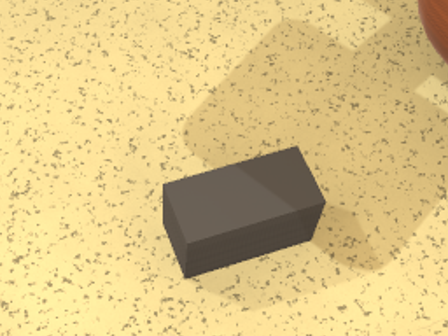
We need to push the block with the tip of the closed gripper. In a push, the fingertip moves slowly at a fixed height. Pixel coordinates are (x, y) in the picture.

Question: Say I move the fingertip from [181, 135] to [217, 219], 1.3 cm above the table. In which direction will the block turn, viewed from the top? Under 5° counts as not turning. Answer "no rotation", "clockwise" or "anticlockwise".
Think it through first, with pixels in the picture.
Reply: In the picture, it goes mostly down.
The center of mass is at [240, 213].
The push's line passes left of the center of mass.
Pushing down, left of the center of mass, turns it counterclockwise.
Answer: anticlockwise
